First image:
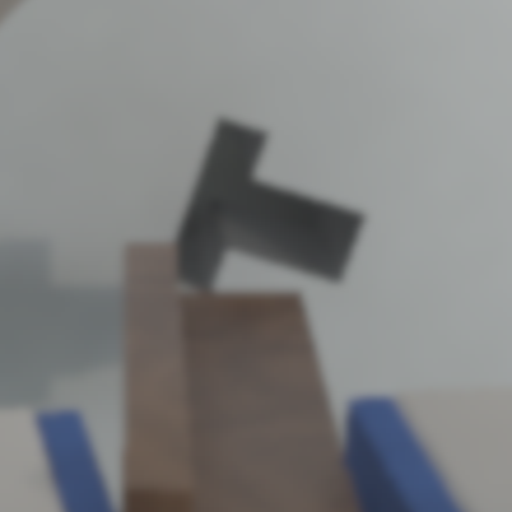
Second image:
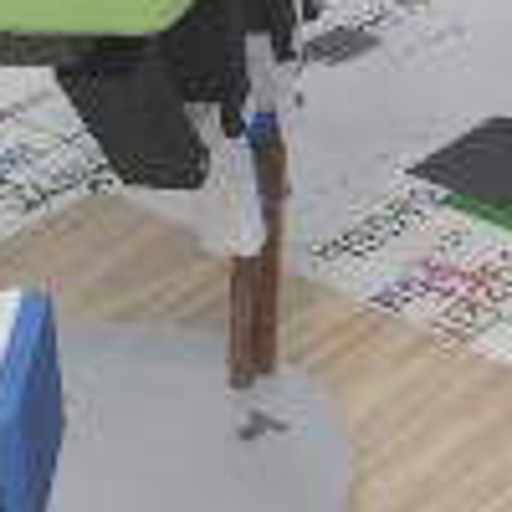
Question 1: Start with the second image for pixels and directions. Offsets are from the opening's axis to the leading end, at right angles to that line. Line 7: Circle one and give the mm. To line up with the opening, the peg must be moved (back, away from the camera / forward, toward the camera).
Forward, toward the camera, 4.3 mm
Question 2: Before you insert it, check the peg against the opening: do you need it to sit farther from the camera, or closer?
Closer
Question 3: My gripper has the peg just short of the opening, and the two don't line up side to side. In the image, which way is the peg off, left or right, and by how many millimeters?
Left, 2.0 mm
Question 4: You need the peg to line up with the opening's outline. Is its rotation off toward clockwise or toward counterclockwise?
It's off toward counterclockwise.
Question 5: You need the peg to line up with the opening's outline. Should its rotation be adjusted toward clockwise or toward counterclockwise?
It should be adjusted toward clockwise.
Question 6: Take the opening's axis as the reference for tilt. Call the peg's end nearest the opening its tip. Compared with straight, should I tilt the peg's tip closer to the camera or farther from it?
Farther from the camera.
